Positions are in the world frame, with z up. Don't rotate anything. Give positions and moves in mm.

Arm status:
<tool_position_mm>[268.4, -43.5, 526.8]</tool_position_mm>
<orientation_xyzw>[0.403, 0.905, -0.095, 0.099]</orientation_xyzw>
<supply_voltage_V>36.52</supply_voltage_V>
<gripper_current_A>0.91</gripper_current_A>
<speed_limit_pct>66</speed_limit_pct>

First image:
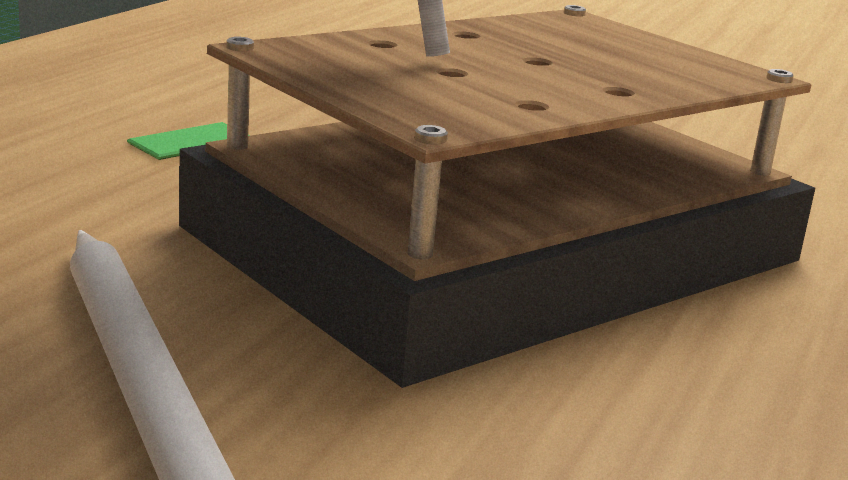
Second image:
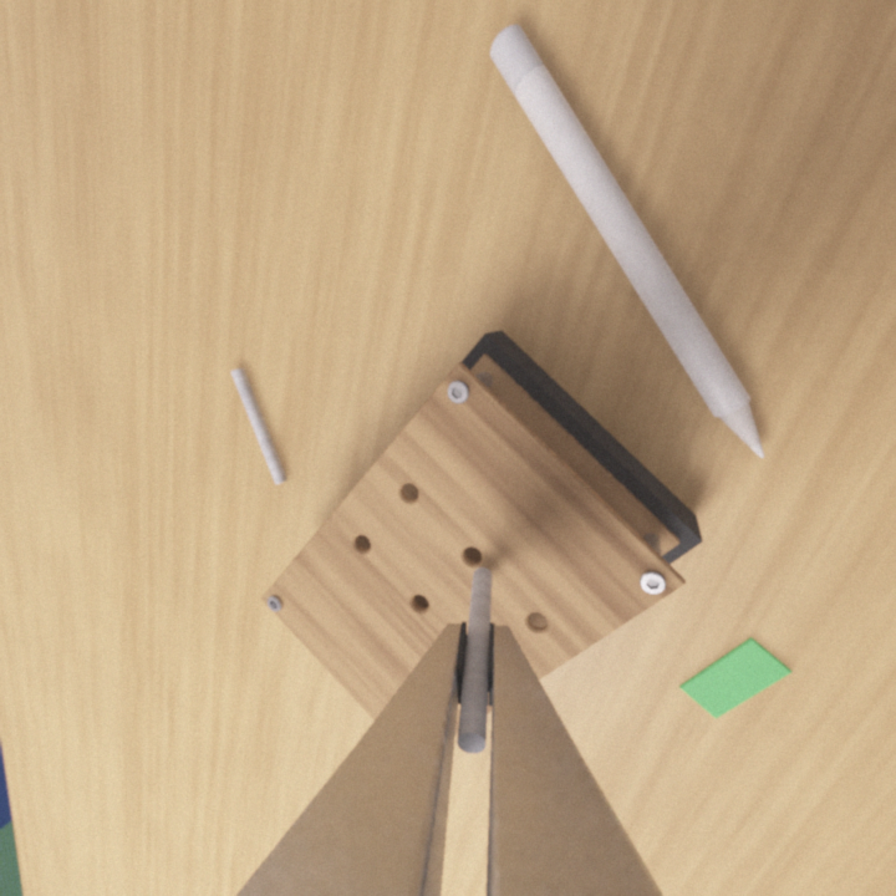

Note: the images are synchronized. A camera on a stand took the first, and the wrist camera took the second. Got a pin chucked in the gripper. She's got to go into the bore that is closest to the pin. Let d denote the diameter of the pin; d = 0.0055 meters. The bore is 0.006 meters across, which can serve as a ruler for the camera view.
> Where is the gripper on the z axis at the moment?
526.8 mm

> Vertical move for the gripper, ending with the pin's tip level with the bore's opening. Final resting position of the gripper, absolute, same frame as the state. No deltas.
[268.4, -43.5, 524.0]

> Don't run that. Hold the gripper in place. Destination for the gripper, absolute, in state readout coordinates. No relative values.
[268.4, -43.5, 526.8]

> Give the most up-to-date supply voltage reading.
36.52 V
